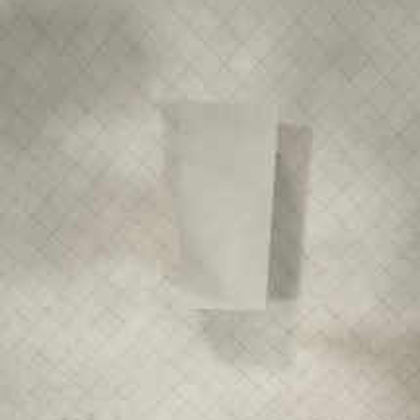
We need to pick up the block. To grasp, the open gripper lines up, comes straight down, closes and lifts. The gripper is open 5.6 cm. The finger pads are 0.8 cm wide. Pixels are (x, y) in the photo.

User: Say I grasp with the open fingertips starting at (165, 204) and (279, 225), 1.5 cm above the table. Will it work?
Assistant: Yes.
